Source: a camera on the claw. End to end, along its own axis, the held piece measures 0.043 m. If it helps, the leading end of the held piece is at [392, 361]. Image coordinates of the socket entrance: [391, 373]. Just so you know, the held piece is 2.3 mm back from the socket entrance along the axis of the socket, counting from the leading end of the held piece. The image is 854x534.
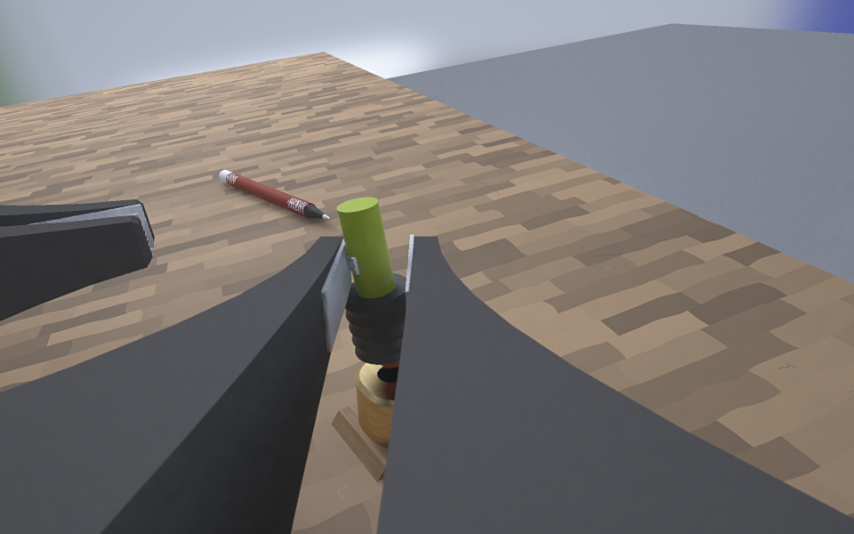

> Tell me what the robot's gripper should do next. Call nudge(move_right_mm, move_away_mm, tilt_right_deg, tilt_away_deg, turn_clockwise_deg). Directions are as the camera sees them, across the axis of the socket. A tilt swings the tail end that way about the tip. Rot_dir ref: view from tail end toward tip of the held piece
nudge(-0.3, -2.1, 9, 0, 0)
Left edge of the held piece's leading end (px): [380, 363]
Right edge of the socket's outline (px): [405, 372]
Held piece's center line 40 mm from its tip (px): [360, 215]
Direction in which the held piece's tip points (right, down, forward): [0.15, 0.89, 0.43]
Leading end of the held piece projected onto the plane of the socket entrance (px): [392, 368]
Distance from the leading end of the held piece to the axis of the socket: 2.1 mm
